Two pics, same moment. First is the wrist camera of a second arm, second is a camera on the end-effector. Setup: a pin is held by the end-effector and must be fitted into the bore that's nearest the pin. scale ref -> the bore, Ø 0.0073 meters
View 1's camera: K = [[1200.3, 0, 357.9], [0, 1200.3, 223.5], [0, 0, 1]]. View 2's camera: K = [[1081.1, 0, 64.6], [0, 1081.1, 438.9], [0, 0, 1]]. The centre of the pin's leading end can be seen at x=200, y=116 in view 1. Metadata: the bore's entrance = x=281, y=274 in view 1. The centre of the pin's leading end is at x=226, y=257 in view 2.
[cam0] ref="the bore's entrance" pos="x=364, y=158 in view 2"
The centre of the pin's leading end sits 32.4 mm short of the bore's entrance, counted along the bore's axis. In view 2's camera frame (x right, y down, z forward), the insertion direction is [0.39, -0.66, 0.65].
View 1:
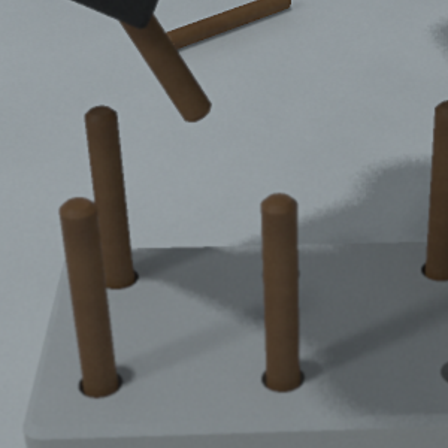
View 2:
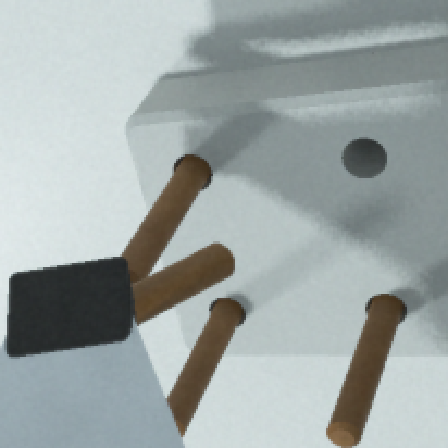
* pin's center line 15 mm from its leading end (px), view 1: x=153, y=44
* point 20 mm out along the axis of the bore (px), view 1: x=278, y=183
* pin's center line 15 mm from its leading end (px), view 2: x=148, y=298
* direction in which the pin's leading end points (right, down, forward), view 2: [0.80, -0.45, 0.39]
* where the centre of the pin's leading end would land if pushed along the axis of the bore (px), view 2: x=282, y=152
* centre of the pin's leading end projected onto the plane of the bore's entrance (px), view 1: x=210, y=268
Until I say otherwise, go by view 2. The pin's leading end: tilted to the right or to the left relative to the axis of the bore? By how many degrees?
right, 28.7 degrees
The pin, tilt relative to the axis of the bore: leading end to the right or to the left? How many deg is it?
right, 28.7 degrees
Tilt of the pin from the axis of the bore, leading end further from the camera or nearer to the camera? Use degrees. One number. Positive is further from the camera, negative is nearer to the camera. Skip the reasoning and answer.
-10.0
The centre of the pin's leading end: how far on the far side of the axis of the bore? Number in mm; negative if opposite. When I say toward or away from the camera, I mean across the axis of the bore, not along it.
+5
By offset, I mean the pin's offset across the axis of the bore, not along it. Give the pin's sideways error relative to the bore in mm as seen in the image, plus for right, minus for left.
-13 mm
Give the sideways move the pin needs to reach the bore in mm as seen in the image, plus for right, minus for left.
+13 mm
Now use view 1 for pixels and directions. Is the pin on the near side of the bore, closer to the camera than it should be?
No
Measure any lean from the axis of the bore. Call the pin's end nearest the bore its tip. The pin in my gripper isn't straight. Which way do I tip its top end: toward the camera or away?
Toward the camera.
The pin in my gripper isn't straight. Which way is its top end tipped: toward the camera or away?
Away from the camera.
